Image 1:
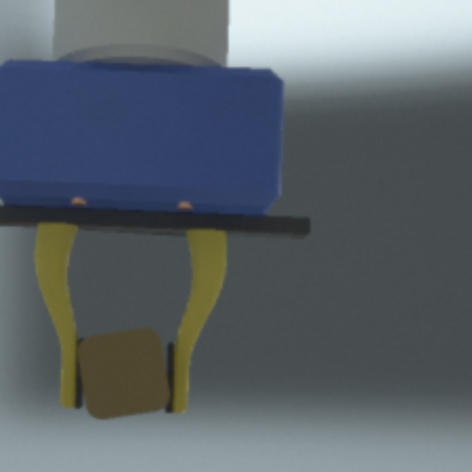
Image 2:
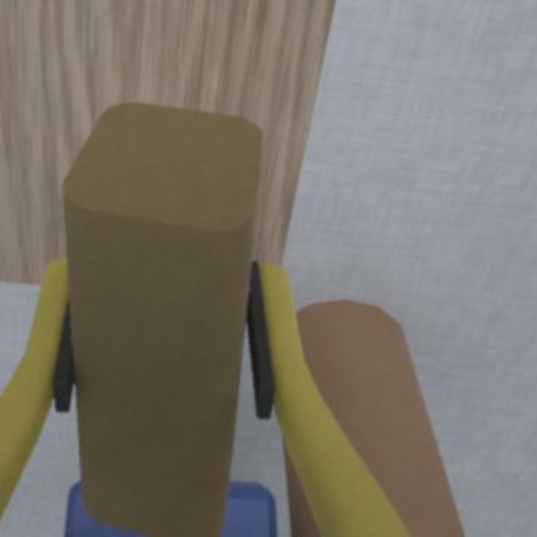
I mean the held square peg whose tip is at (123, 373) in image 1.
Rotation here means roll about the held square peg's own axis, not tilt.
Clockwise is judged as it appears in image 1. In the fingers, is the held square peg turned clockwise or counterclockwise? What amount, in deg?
12° counterclockwise
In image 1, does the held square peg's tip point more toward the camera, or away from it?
Toward
